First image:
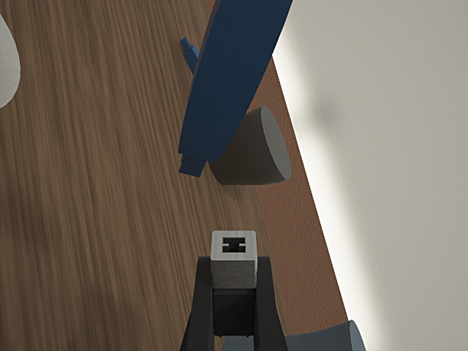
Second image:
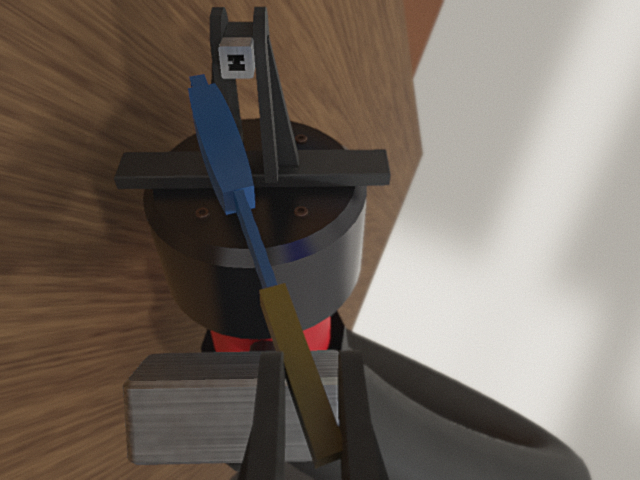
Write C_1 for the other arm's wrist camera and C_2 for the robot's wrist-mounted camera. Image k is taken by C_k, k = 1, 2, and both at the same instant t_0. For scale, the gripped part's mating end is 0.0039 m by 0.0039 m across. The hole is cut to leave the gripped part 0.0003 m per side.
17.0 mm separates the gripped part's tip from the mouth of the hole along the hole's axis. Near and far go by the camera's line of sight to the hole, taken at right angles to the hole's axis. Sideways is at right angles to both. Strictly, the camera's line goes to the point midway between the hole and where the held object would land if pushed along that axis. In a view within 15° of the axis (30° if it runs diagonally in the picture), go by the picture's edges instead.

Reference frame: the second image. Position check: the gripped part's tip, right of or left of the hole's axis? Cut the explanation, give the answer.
left

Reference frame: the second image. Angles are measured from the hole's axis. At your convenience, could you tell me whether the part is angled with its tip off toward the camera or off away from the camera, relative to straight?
Toward

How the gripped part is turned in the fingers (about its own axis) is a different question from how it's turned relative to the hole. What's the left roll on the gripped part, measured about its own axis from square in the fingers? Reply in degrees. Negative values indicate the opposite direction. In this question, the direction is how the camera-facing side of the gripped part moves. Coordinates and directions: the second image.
-3
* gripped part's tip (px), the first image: (190, 167)
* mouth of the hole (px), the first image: (233, 244)
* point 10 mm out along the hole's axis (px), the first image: (233, 204)
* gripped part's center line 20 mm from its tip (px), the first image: (222, 80)
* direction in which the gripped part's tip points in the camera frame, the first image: [-0.32, 0.63, 0.71]
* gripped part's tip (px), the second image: (197, 81)
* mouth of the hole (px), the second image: (236, 62)
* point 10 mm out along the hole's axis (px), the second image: (232, 76)
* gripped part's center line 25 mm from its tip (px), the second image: (221, 149)
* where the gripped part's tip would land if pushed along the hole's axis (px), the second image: (206, 57)
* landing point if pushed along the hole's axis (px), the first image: (195, 239)

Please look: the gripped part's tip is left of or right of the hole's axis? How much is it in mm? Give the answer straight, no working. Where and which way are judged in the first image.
7.9 mm left

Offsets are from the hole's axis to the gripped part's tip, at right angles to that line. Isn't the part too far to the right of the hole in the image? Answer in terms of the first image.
No
